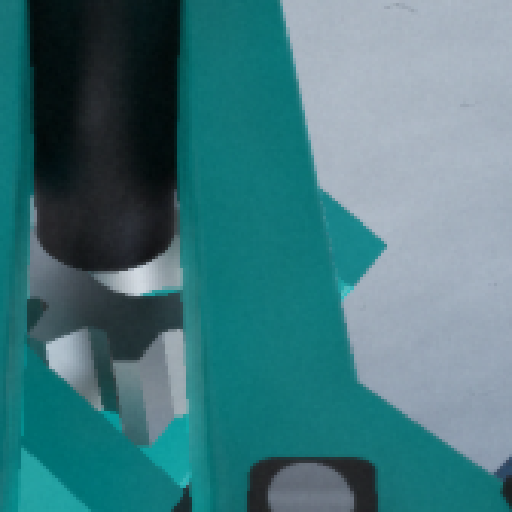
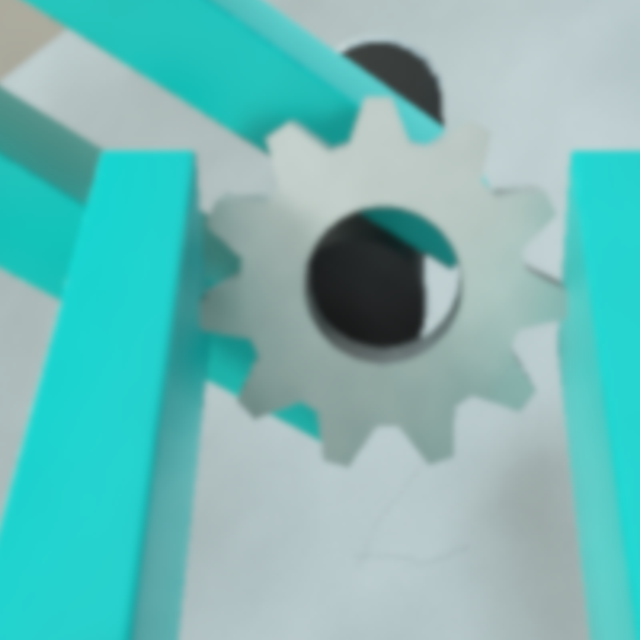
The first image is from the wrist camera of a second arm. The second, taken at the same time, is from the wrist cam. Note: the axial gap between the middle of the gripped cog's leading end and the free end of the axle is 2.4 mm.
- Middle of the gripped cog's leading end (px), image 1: [156, 250]
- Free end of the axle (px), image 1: [104, 226]
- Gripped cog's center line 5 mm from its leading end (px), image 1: [163, 298]
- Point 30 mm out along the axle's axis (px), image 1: [104, 484]
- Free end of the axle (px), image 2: [355, 309]
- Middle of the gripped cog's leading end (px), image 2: [383, 273]
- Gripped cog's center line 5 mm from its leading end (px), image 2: [383, 279]
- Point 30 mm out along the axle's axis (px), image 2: [342, 429]
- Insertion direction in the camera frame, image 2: [0.00, -0.16, 0.99]
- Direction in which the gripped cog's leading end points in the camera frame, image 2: [-0.01, -0.01, 1.00]
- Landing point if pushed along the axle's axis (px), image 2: [383, 265]
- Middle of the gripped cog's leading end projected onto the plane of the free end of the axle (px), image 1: [157, 227]

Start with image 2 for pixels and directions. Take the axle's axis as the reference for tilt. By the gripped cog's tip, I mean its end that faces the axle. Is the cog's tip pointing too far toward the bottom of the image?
Yes

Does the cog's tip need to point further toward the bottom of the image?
No

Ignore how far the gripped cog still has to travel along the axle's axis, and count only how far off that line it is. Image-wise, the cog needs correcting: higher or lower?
Lower

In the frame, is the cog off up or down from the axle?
up

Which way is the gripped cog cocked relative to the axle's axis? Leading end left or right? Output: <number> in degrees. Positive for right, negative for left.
-1

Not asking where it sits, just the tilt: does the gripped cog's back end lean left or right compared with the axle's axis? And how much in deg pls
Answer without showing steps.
1° right

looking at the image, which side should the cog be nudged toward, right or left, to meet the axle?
left

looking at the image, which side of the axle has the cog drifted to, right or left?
right
